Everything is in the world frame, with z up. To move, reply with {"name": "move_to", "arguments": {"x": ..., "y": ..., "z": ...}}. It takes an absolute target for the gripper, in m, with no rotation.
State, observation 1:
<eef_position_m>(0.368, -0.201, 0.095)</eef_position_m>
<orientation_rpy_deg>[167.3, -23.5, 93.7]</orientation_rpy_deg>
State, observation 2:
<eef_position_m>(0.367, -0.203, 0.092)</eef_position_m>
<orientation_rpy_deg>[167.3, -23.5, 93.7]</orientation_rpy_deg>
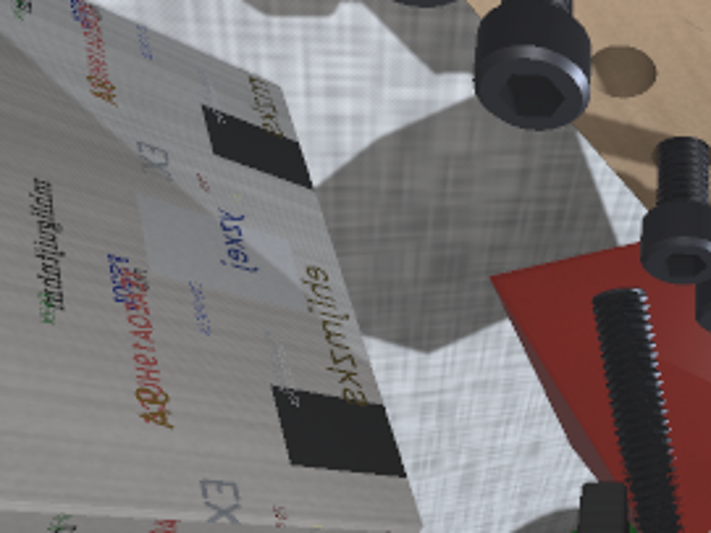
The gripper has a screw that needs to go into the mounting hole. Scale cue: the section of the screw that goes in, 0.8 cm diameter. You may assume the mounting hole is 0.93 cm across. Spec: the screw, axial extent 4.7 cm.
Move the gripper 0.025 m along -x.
{"name": "move_to", "arguments": {"x": 0.342, "y": -0.203, "z": 0.092}}
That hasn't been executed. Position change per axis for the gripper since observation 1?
(-0.001, -0.002, -0.003)
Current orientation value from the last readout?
[167.3, -23.5, 93.7]
